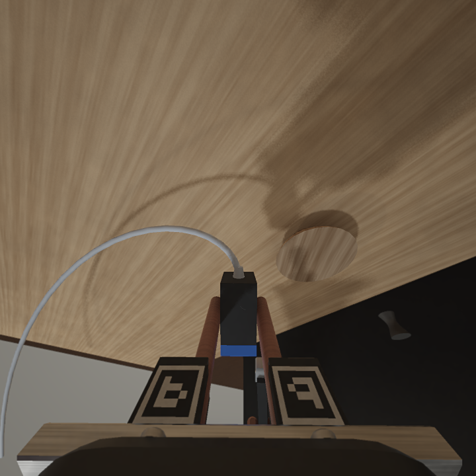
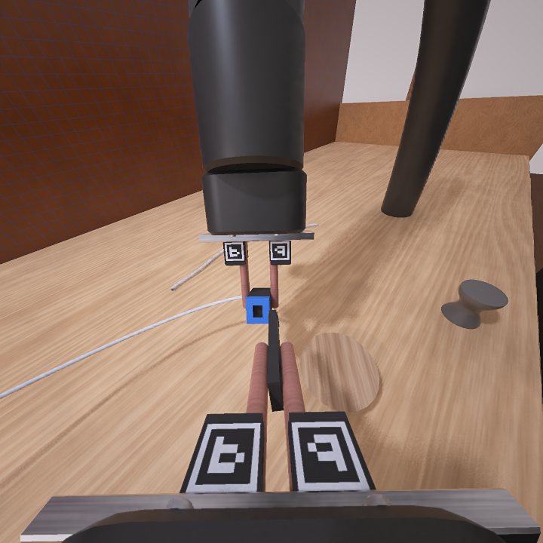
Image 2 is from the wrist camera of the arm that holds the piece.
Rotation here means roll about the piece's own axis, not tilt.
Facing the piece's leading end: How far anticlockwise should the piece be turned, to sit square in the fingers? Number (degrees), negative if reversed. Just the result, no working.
6
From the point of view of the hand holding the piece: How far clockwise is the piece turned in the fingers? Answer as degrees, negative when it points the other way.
-6
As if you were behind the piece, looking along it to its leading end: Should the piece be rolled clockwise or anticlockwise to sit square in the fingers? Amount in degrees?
Clockwise, 6 deg
